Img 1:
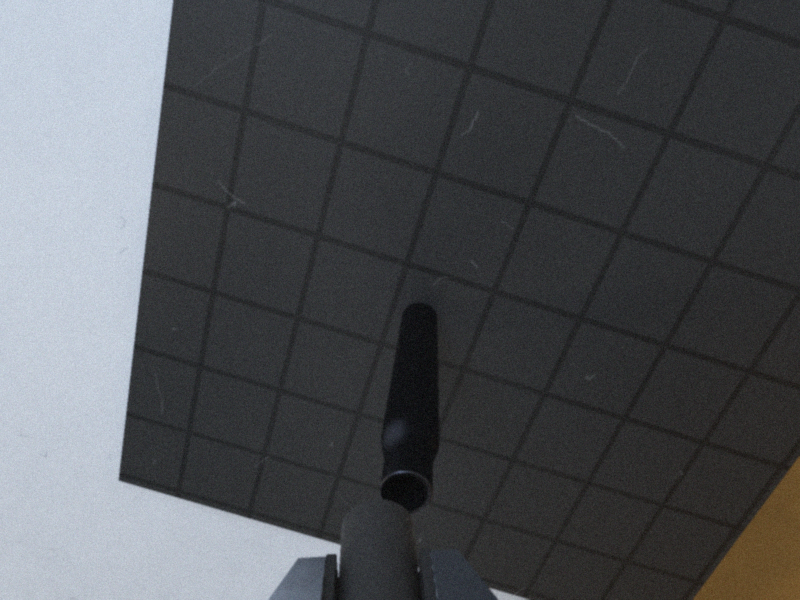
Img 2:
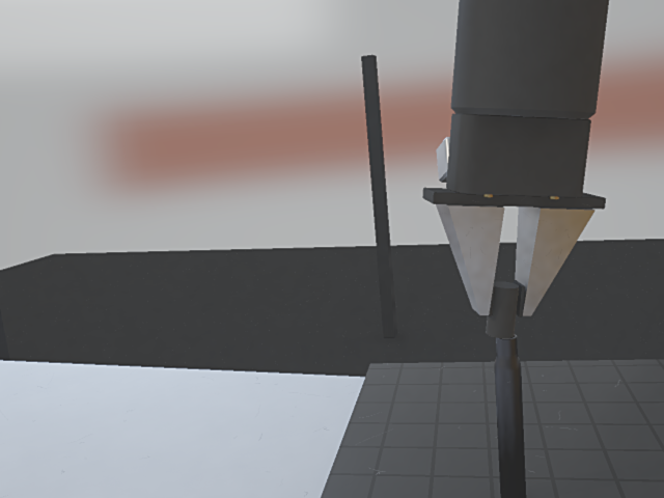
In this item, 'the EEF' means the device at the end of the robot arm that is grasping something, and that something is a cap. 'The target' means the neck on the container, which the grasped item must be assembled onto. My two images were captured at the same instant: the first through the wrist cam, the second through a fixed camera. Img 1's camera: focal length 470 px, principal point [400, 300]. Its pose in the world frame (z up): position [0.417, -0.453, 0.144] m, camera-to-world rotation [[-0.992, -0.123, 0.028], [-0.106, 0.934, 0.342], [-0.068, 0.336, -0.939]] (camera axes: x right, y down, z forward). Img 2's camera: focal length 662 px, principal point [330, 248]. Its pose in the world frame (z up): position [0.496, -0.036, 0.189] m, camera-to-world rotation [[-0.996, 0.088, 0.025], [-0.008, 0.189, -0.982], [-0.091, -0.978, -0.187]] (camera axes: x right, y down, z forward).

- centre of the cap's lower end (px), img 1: [377, 526]
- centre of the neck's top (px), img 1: [406, 493]
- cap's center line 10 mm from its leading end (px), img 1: [378, 569]
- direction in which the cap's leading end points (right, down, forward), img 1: [-0.06, -0.36, 0.93]
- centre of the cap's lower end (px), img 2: [499, 334]
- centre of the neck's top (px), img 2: [506, 336]
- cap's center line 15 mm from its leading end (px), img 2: [502, 307]
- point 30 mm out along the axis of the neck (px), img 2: [504, 282]
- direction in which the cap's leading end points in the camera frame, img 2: [-0.04, 0.98, 0.20]
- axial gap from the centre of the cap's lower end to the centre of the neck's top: 3 mm
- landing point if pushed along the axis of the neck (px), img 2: [499, 340]
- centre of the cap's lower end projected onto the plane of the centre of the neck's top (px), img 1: [379, 513]
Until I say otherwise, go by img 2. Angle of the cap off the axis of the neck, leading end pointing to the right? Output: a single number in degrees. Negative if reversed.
-7.6
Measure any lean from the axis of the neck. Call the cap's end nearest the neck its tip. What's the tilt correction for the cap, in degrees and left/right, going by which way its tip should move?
7.6° right
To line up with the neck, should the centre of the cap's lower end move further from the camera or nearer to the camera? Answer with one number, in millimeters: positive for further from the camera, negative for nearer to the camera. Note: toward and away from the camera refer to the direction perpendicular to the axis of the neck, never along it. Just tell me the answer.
7
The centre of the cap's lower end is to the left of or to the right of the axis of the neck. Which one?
left
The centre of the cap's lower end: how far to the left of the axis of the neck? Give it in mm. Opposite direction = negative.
3
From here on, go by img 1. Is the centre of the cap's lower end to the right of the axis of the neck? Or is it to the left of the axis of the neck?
left
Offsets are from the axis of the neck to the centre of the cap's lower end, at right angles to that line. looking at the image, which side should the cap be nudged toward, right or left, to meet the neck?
right
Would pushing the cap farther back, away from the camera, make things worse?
Yes
